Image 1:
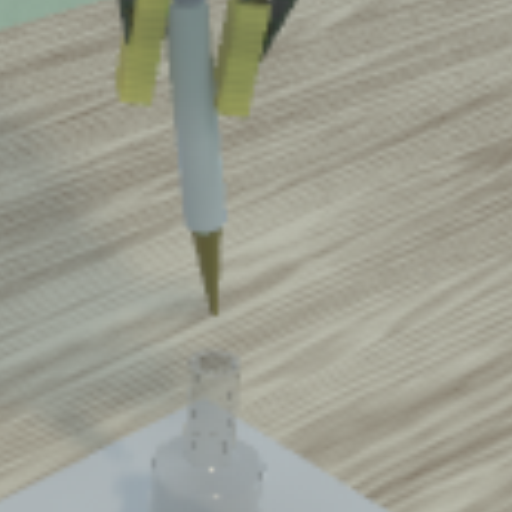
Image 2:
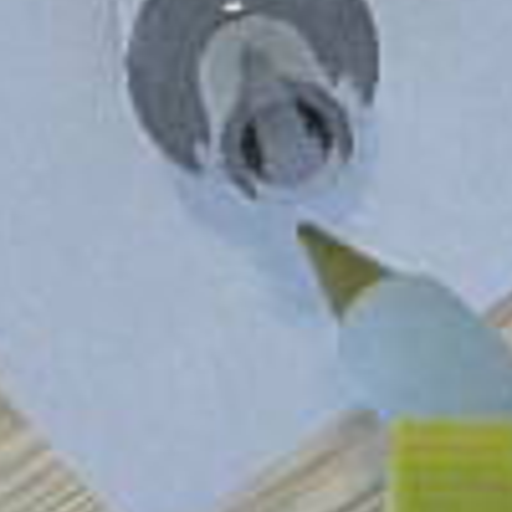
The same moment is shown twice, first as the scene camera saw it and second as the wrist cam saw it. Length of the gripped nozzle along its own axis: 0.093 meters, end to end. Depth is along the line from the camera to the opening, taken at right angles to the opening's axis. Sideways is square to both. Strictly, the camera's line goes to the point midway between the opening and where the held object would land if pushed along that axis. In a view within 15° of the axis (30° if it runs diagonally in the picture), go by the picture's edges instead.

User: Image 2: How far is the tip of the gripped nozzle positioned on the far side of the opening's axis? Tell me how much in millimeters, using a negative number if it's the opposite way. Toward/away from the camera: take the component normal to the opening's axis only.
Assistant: 5
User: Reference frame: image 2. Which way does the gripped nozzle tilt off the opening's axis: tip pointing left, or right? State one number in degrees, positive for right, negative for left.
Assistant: -8
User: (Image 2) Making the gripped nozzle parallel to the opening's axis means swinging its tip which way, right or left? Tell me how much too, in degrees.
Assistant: right, 8°
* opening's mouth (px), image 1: (215, 363)
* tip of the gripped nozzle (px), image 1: (214, 314)
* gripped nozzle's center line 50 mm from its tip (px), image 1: (198, 149)
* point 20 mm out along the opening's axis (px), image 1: (220, 297)
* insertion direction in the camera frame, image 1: [-0.08, 0.89, 0.45]
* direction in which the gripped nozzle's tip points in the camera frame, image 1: [0.06, 0.86, 0.50]
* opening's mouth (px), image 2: (286, 143)
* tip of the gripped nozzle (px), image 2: (304, 229)
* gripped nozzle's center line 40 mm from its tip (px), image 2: (448, 387)
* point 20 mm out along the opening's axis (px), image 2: (313, 207)
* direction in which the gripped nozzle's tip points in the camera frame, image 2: [-0.26, -0.20, 0.94]
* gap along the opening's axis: 12 mm
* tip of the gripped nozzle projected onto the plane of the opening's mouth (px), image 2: (289, 191)
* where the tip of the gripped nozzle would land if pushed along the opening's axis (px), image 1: (211, 352)
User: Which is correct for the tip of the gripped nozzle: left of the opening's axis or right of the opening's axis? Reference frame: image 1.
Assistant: left
